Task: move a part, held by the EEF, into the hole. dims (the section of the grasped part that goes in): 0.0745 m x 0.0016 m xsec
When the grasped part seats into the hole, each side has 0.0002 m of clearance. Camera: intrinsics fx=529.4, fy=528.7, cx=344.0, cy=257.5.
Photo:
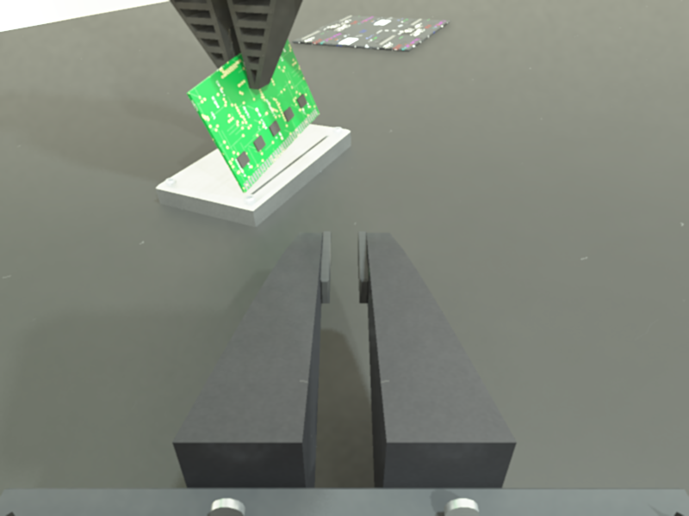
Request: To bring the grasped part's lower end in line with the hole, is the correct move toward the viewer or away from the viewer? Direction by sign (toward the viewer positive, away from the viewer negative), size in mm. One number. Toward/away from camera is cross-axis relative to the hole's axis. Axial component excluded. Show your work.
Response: Leading end at x=284, y=150, hole at x=293, y=162
Gap along the axis ≈ 9.1 mm
Pushed straight in, it lands at x=286, y=166
Its miss has a component of 4.0 px toward the viewer
Scale that way ≈ 0.83 px/mm
Offset = 4.0 / 0.83 = 4.8 mm
Answer: -4.8
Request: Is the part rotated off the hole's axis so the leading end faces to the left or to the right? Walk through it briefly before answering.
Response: Leading end at x=284, y=150
30 mm back along its center line: x=257, y=94
If it were straight, that would be at x=277, y=89
The difference has a component of 20.4 px to the left
At about 2.16 px/mm, that's 20.4 / 2.16 = 9.4 mm
Its tail end leans asin(9.4 / 30) = 18° that way, so its leading end points to the right
Answer: Right
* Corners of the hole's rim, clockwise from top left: x=251, y=193, x=325, y=135, x=328, y=136, x=254, y=193
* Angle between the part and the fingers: 18 degrees
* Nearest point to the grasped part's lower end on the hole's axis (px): x=291, y=145
